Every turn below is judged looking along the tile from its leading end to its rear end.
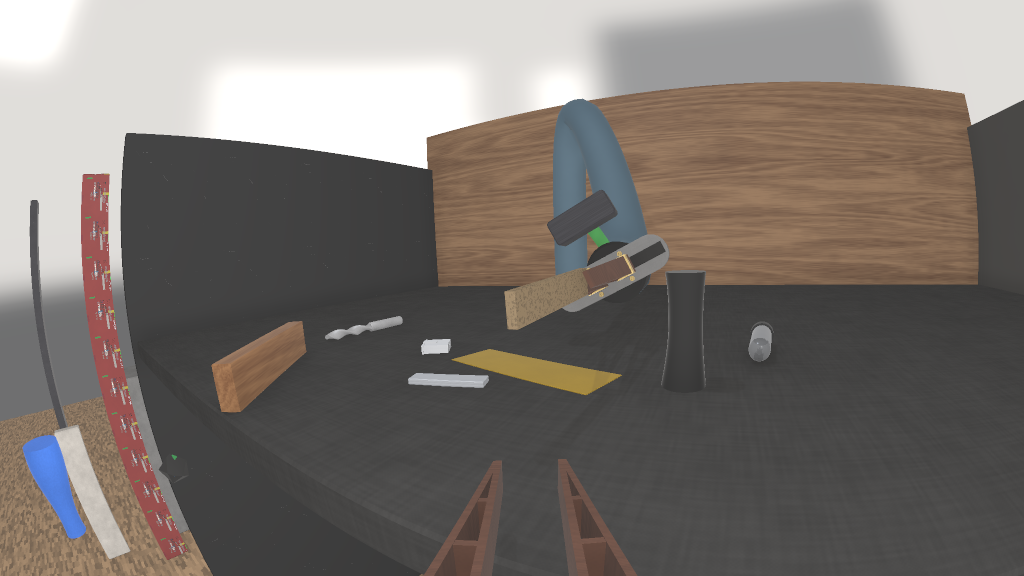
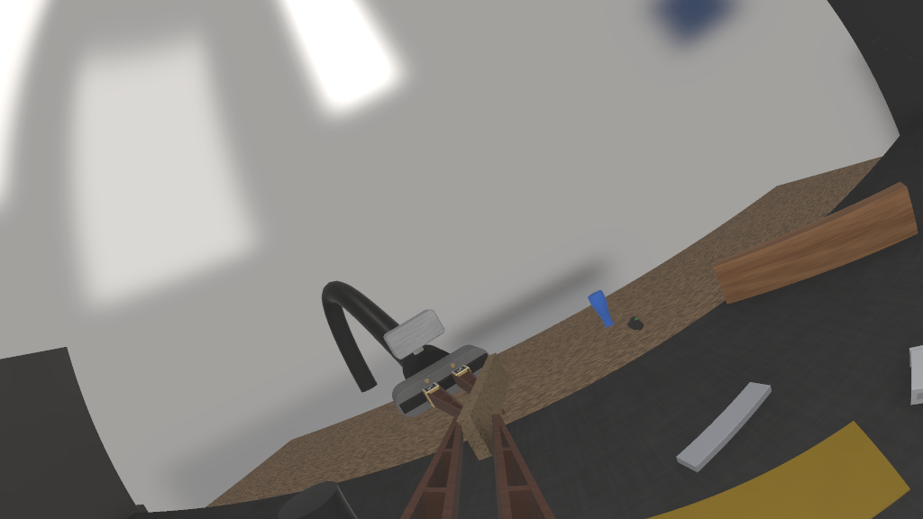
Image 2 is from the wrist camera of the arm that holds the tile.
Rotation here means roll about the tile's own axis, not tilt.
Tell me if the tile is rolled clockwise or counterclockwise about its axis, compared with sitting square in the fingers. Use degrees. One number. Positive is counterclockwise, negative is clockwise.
-26

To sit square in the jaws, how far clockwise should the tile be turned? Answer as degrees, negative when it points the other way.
-26
